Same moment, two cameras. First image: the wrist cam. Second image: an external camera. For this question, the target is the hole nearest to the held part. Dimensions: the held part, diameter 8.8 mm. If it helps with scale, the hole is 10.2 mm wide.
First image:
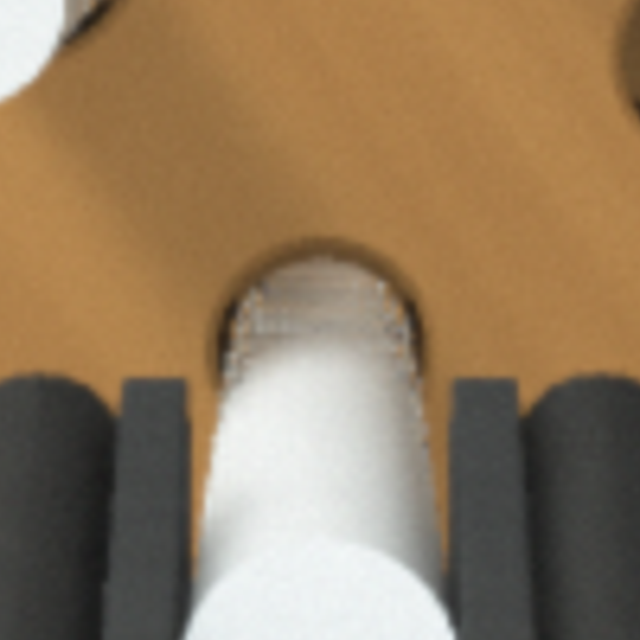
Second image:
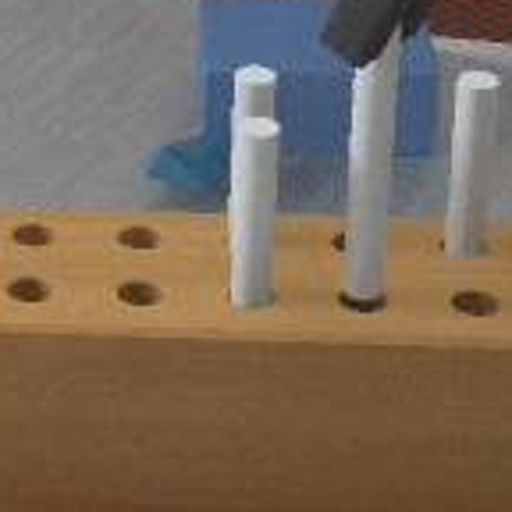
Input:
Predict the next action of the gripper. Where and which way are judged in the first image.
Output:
It's lined up and straight, so guide it straight in.
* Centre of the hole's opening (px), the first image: (321, 352)
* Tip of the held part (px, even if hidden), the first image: (321, 348)
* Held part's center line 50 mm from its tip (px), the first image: (320, 530)
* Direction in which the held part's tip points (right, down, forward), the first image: [0.00, -0.20, 0.98]
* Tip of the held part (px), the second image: (362, 290)
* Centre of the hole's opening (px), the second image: (363, 298)
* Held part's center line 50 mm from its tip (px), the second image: (375, 87)
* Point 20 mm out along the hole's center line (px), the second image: (368, 219)
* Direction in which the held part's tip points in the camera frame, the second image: [0.03, 0.90, 0.44]
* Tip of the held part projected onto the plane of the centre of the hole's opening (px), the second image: (361, 298)
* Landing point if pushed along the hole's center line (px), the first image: (321, 343)
